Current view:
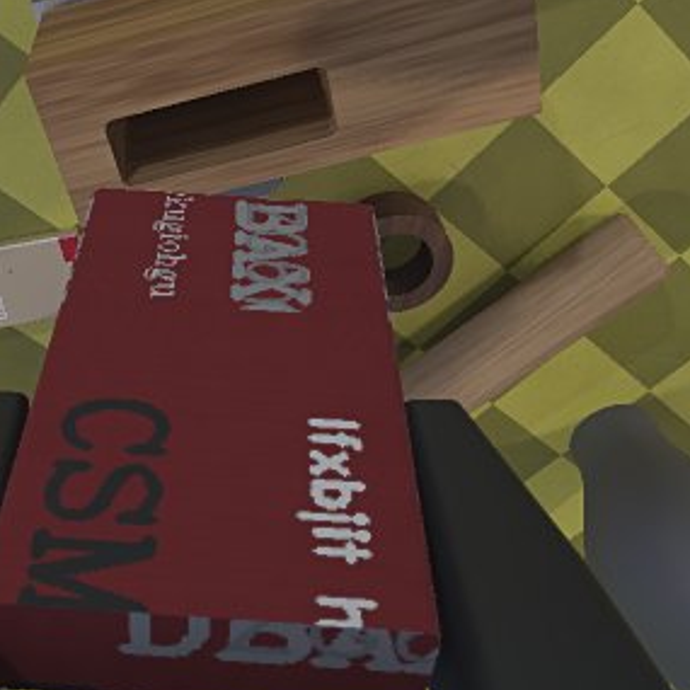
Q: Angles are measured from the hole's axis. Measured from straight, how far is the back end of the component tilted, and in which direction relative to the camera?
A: 2°, away from the camera
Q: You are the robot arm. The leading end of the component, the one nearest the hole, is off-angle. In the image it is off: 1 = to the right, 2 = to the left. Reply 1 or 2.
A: 1
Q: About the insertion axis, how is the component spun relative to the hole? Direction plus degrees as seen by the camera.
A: CW 17°
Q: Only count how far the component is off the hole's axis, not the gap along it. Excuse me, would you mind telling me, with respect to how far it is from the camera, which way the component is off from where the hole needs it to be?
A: Too near the camera
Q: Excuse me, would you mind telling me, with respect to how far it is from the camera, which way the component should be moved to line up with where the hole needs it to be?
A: Farther from the camera
